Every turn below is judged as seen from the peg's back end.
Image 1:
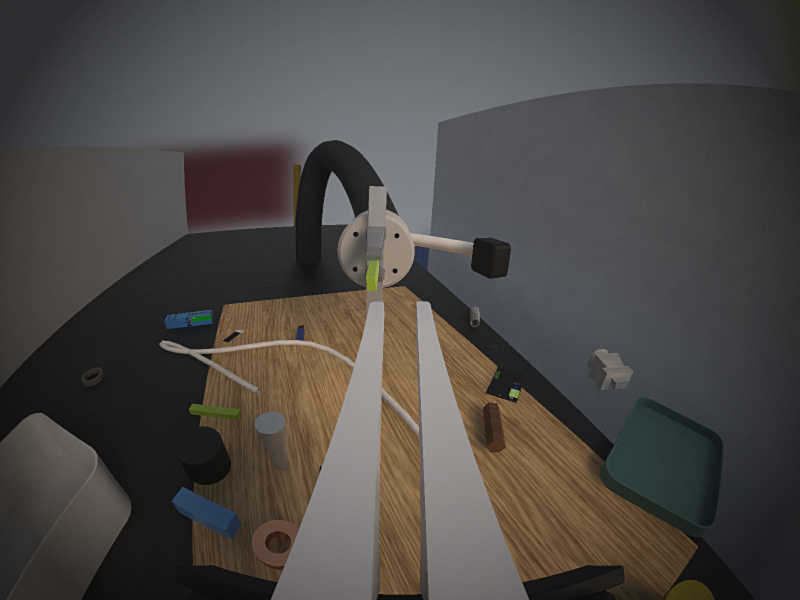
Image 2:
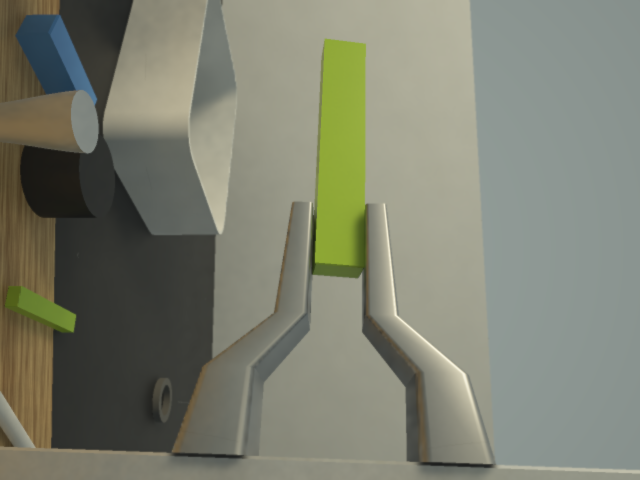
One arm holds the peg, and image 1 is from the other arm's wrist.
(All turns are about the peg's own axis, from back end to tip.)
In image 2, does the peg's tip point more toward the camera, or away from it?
Away

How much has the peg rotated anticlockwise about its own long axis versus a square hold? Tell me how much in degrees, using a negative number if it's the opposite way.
-8.2
